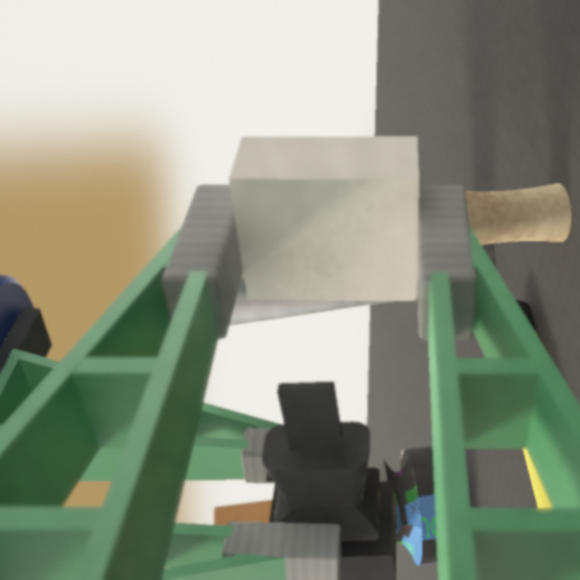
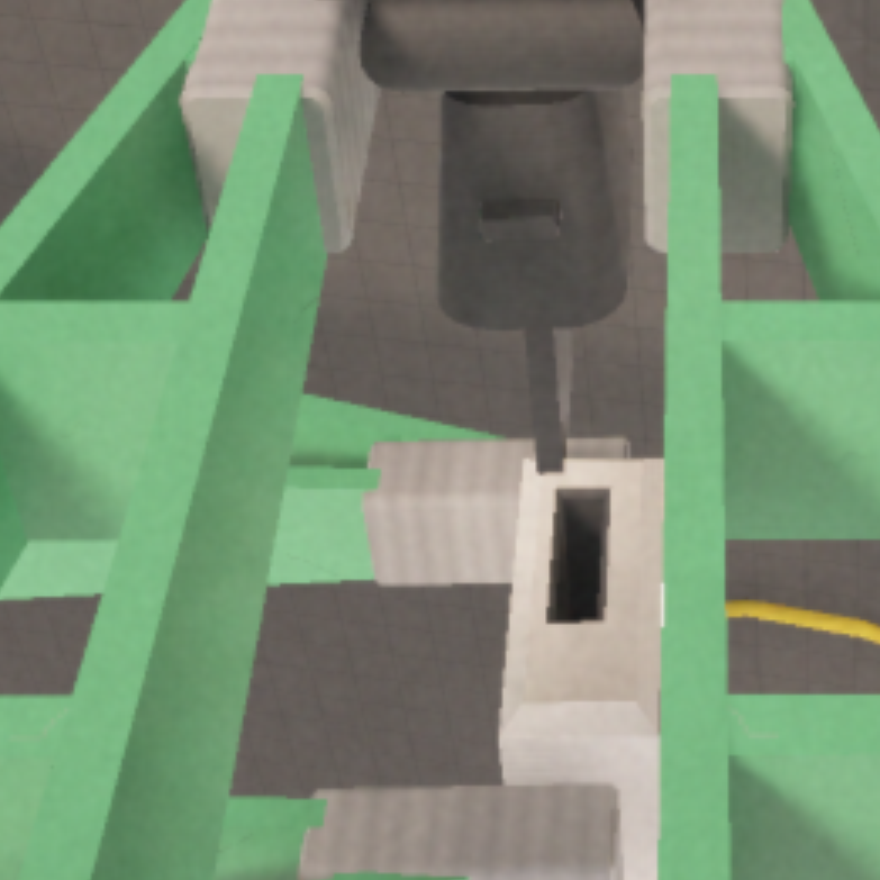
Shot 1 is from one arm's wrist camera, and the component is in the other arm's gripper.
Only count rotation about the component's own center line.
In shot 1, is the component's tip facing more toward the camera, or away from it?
toward
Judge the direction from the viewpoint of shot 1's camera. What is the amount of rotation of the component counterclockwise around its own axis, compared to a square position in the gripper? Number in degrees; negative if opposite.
0.1
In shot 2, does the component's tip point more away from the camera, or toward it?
away
